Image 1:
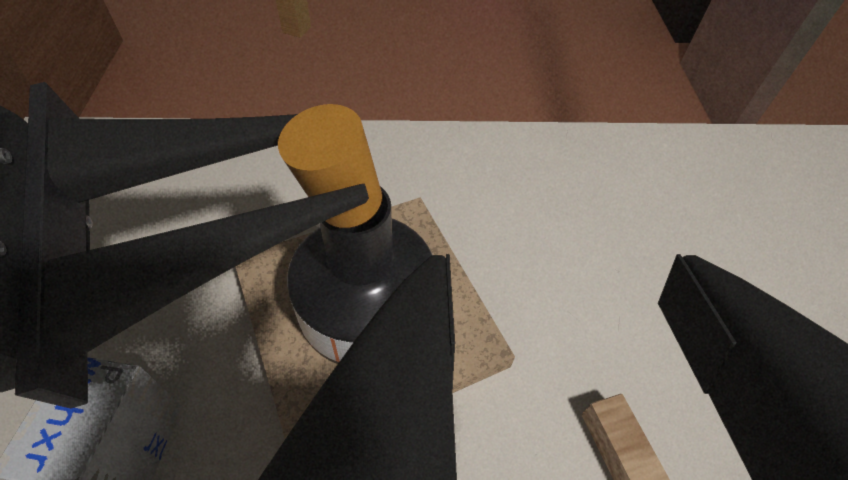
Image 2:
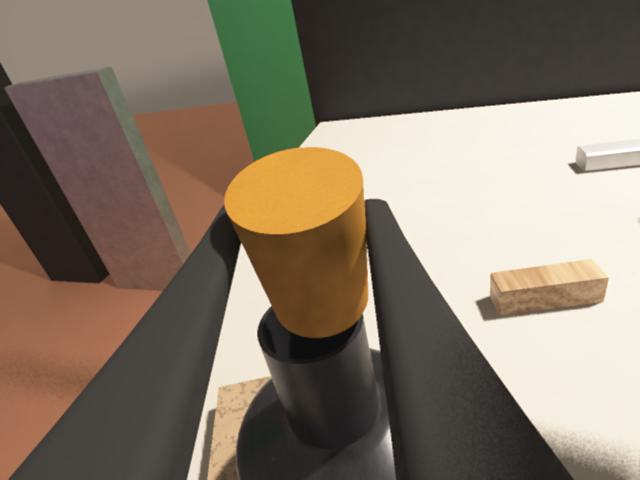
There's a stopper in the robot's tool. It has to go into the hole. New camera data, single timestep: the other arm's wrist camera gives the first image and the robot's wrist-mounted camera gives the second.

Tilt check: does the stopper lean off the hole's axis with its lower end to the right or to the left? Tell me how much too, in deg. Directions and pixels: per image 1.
right, 11°
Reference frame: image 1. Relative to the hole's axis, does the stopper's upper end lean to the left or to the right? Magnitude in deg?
left, 11°
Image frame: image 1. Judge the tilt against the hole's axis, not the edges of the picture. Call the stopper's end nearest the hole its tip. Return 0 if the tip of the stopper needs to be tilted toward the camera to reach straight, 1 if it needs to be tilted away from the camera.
0
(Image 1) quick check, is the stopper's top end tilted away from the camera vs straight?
no
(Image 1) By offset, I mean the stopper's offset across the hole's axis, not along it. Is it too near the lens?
Yes
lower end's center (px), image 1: [350, 200]
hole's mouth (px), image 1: [354, 206]
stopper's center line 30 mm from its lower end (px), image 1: [327, 151]
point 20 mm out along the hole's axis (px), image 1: [350, 173]
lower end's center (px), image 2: [320, 296]
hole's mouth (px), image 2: [309, 321]
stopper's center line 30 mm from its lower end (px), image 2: [299, 213]
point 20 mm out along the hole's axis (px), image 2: [294, 266]
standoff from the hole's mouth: 10.3 mm
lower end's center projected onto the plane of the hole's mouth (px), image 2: [327, 324]
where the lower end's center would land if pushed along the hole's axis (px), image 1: [352, 216]
